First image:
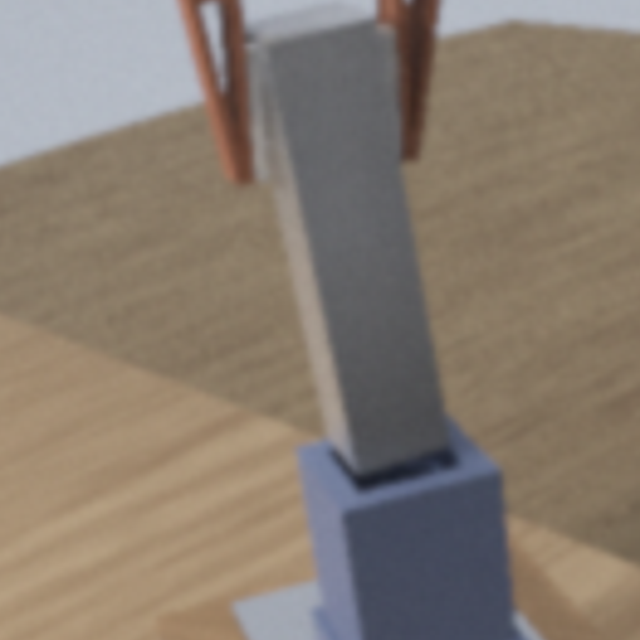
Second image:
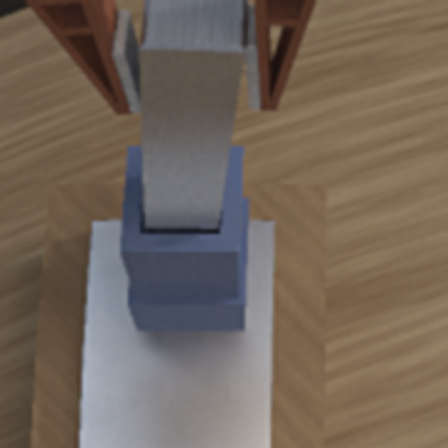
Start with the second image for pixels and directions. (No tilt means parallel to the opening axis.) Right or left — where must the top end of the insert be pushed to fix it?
It must be pushed to the left.

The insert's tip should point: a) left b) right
b

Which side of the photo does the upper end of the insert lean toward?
The right.

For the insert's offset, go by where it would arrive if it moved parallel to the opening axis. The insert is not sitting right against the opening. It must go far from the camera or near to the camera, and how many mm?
Far from the camera, by 1.0 mm.

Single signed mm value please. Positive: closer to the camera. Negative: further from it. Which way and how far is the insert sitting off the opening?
1.0

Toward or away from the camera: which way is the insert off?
Toward the camera
